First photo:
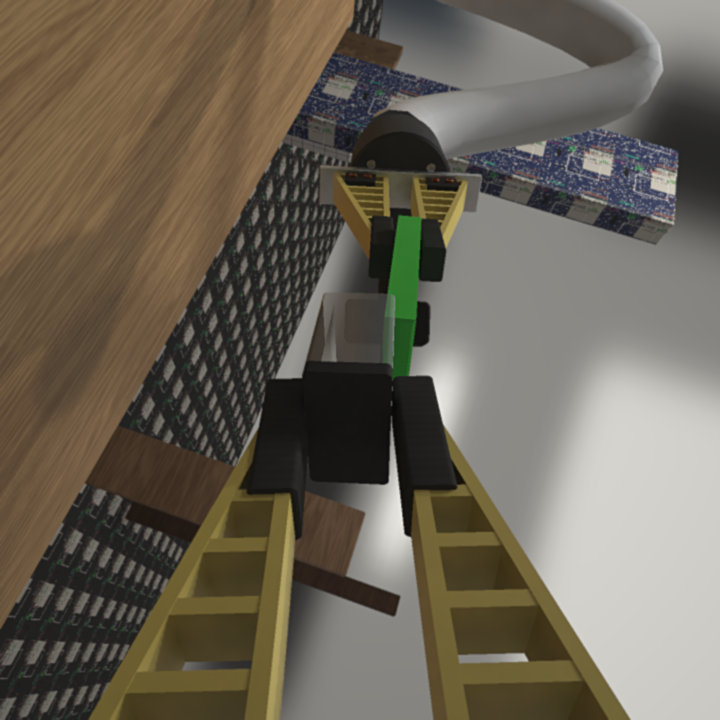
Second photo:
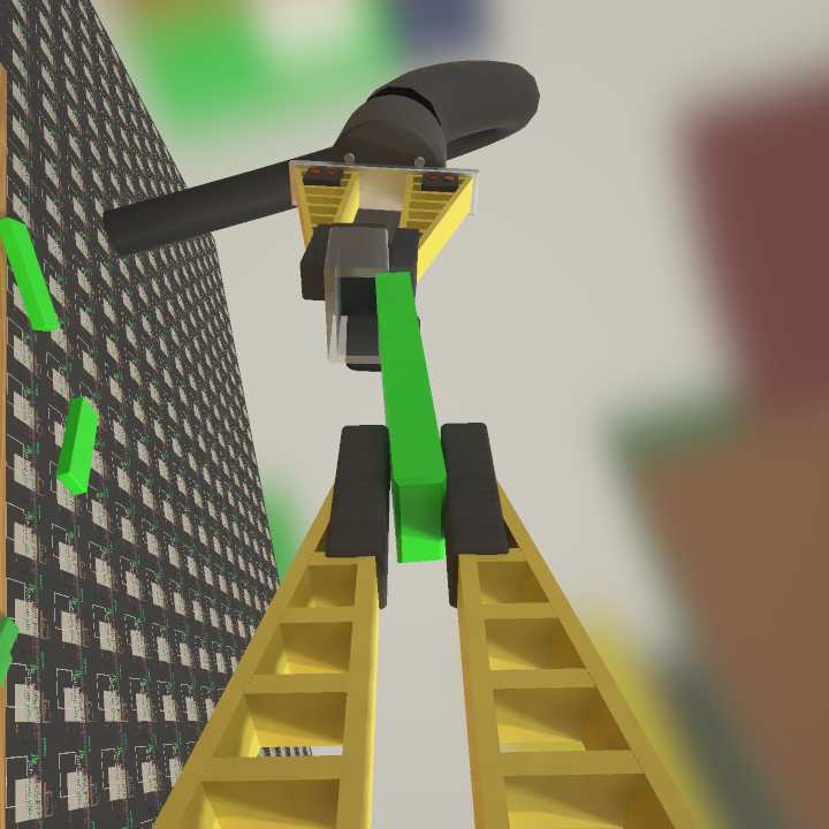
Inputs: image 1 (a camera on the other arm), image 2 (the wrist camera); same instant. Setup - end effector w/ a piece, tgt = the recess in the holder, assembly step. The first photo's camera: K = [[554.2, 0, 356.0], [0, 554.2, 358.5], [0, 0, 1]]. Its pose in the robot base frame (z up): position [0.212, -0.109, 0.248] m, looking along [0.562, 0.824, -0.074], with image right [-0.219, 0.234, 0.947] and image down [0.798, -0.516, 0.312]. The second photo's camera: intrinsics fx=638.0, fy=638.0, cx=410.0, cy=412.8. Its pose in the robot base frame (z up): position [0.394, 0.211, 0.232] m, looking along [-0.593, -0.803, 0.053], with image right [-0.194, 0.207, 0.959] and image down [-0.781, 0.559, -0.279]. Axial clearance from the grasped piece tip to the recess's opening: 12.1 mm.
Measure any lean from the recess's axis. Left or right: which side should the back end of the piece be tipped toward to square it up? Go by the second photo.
Left

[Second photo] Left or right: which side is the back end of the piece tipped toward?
Right

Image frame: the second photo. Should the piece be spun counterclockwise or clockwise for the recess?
Clockwise

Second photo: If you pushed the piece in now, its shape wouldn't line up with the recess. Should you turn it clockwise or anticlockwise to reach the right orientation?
Turn it clockwise.

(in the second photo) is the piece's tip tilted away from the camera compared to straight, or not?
no

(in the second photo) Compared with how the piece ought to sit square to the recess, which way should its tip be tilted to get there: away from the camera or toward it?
Away from the camera

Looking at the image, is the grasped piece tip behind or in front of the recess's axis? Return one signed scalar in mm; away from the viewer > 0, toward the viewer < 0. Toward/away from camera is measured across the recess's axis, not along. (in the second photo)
-9.7
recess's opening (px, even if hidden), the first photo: x=359, y=345
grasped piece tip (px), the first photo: x=396, y=352
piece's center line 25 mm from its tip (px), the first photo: x=400, y=311
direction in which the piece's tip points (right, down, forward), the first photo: [-0.11, 0.58, -0.80]
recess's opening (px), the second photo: x=357, y=317
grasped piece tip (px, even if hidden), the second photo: x=393, y=308
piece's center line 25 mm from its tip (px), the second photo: x=399, y=354
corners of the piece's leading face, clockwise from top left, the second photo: x=378, y=275, x=405, y=273, x=407, y=339, x=382, y=341
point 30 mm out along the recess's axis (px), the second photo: x=354, y=368
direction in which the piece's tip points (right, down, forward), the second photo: [-0.08, -0.62, 0.78]
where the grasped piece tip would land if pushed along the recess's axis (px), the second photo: x=392, y=290
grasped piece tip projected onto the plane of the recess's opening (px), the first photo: x=396, y=374
